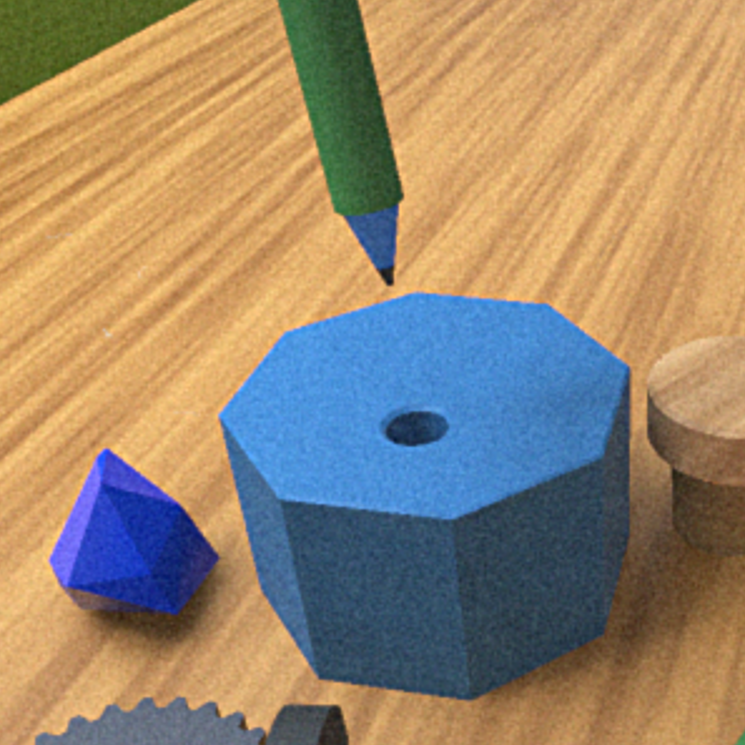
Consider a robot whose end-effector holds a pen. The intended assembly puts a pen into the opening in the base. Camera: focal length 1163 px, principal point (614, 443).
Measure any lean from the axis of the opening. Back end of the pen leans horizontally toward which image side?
Left
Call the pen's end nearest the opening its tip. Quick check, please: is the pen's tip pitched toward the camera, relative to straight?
Yes
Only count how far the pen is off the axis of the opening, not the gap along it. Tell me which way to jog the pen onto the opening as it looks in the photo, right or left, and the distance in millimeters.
Right, 1.4 millimeters
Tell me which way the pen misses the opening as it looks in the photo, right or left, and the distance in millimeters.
Left, 1.4 millimeters
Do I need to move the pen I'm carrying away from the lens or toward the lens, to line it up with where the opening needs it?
I need to move it away from the lens.
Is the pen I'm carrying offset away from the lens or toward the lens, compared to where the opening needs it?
It's offset toward the lens.
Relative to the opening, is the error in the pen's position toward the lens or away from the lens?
Toward the lens
